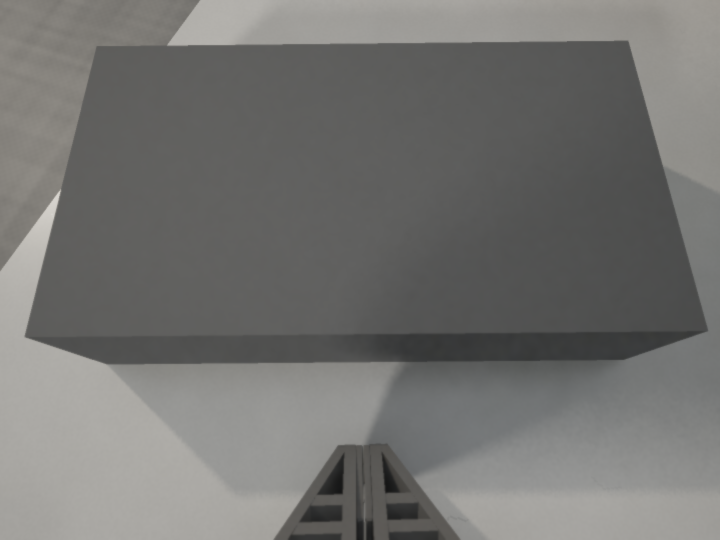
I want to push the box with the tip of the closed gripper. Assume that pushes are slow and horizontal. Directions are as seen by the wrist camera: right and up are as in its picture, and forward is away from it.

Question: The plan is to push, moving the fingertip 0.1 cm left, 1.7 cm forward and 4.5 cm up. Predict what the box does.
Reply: It slides along with almost no turn.

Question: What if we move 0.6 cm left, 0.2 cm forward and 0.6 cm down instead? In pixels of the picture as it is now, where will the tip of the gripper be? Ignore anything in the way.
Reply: [333, 496]

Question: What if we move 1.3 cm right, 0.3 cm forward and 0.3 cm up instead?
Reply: [423, 450]
